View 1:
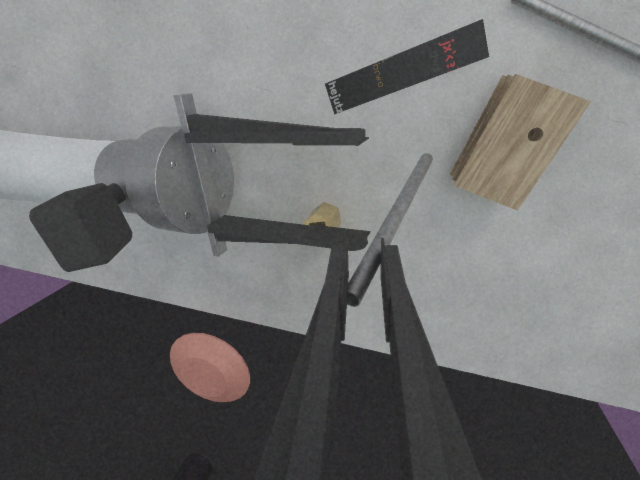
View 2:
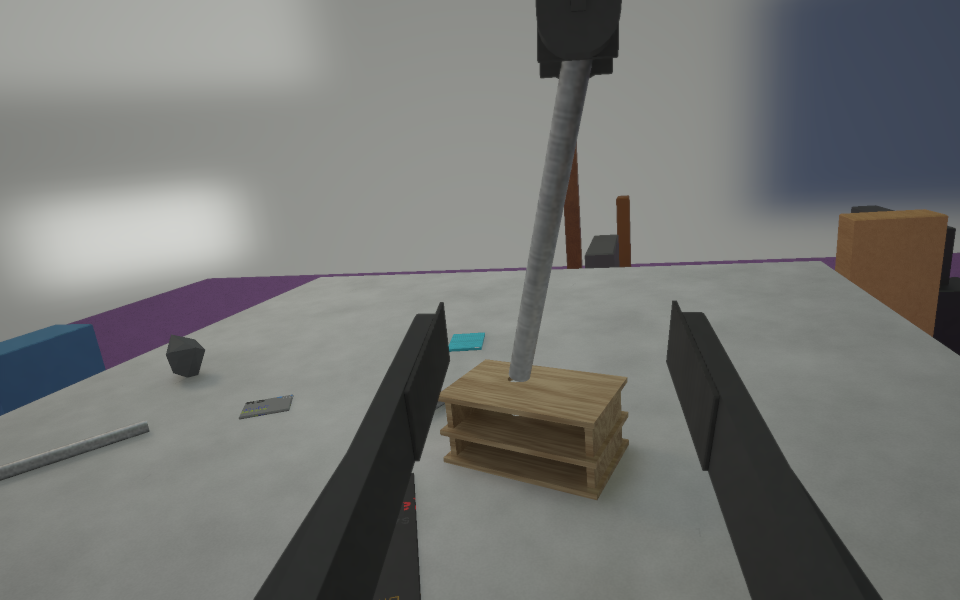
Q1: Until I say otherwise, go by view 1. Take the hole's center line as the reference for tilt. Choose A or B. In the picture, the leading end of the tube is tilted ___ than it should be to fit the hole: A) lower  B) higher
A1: B
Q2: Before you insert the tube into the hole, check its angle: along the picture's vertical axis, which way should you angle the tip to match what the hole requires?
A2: Down
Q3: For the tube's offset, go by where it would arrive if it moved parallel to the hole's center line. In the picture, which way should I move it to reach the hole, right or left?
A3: right
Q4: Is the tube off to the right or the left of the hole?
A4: It's off to the left.
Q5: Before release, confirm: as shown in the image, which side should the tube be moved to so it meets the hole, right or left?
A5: Right
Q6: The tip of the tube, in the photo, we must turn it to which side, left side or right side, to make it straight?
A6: left
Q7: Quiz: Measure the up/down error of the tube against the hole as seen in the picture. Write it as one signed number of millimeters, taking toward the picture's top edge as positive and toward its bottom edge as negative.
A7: -11.7 mm
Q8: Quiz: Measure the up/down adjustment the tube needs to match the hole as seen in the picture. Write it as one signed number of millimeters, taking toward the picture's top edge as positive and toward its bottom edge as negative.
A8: +11.7 mm
